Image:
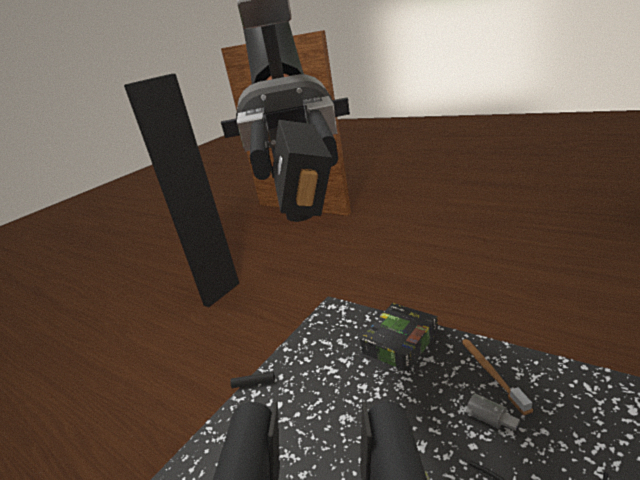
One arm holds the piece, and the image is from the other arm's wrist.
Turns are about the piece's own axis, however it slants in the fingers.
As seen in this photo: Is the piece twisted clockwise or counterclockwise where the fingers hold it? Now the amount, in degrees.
Clockwise, 18.9°

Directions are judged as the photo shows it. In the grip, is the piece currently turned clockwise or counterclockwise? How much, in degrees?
Clockwise, 18.9°

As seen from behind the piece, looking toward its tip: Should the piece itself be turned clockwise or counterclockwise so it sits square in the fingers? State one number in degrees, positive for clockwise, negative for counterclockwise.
18.9

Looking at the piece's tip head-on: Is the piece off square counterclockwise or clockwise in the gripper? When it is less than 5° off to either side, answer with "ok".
Clockwise
